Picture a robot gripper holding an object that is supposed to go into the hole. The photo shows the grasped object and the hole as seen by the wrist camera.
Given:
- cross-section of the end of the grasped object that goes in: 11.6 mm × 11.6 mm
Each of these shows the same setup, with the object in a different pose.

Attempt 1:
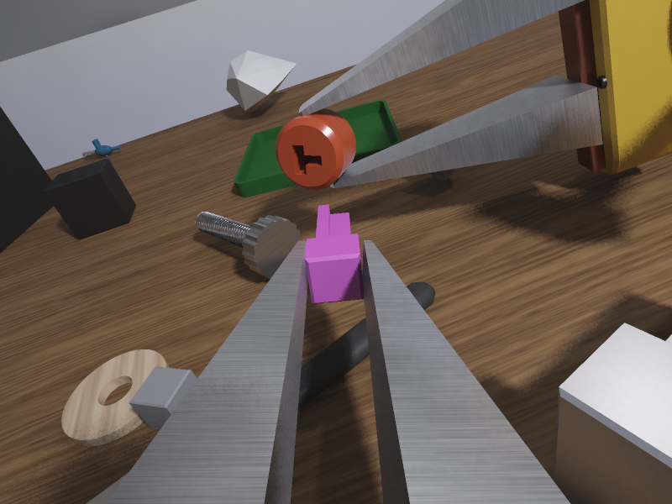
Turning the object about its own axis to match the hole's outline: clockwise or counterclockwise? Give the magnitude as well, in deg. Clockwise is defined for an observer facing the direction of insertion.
2° clockwise

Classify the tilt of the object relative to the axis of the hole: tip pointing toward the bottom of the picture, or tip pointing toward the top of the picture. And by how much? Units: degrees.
3° down

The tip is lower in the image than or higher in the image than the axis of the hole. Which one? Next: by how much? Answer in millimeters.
17 mm lower

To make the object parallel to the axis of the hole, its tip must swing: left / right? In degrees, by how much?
20° right

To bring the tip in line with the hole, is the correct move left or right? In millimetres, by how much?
17 mm left

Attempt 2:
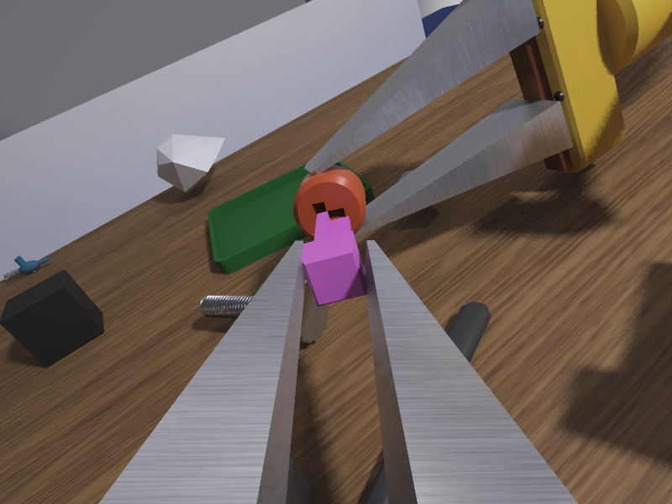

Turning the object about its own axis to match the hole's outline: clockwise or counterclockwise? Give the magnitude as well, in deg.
4° clockwise

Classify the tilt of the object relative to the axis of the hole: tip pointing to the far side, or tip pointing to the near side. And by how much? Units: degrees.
1° to the far side

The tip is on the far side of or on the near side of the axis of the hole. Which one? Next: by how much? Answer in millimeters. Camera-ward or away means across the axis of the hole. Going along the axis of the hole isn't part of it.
1 mm to the near side

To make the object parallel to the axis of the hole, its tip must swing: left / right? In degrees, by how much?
3° right

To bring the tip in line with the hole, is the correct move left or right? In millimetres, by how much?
3 mm left

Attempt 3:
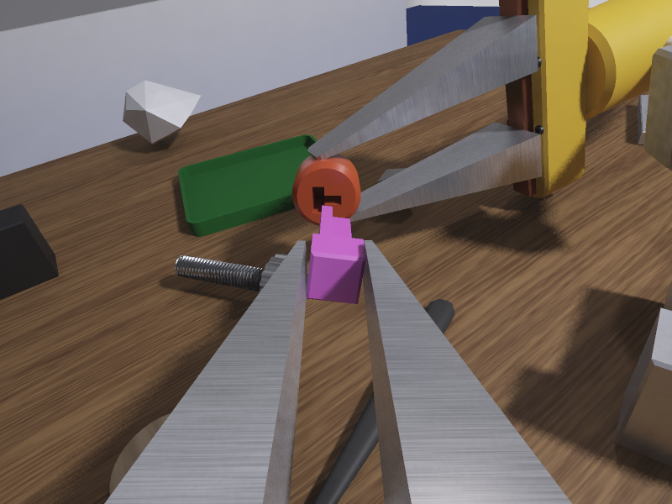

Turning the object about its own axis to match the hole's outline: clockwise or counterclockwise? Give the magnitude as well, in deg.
8° counterclockwise

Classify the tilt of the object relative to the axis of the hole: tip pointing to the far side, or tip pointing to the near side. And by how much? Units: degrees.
2° to the far side

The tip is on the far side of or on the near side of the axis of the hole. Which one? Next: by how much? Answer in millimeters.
0 mm

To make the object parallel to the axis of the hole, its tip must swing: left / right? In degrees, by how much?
0°

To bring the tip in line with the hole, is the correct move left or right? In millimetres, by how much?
3 mm left

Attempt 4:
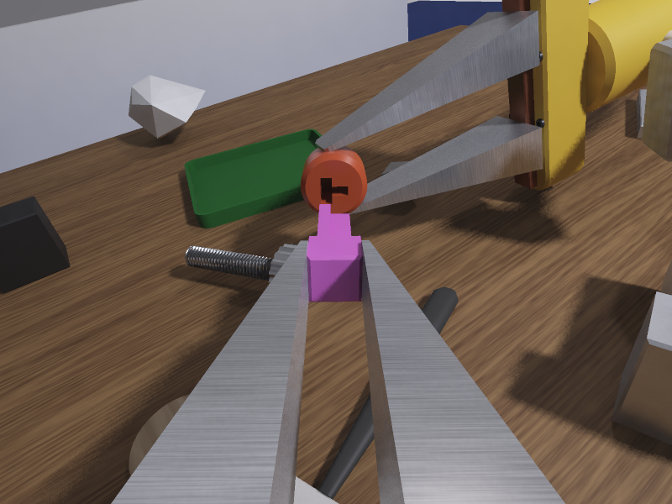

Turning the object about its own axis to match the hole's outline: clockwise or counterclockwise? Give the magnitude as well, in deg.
0°

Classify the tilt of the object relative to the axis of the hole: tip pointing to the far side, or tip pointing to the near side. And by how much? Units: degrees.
0°

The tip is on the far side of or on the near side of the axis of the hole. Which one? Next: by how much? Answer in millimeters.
0 mm

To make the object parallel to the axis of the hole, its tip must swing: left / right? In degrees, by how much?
0°

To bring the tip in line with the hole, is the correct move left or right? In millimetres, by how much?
0 mm

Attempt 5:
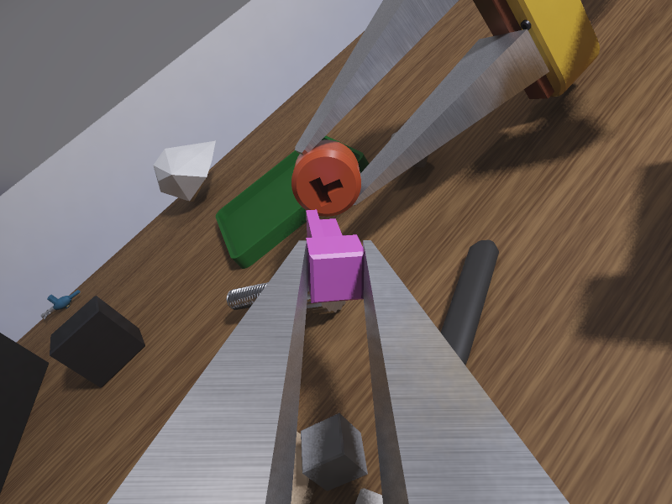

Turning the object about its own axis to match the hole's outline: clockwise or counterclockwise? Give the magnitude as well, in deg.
24° counterclockwise

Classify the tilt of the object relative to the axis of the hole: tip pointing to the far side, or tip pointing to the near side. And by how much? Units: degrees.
4° to the far side

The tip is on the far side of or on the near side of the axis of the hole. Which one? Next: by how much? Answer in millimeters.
6 mm to the far side

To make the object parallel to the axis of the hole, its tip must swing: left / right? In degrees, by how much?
7° right

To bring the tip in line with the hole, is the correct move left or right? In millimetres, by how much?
2 mm right

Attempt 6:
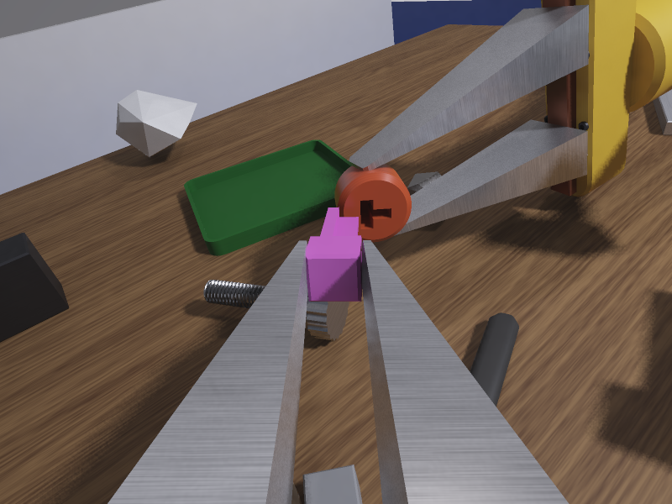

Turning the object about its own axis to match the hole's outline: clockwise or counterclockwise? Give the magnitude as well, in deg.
1° clockwise

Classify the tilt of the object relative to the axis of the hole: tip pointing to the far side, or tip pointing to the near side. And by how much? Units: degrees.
4° to the far side

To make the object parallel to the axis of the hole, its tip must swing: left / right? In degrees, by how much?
8° left

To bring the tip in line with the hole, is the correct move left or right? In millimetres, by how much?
13 mm right
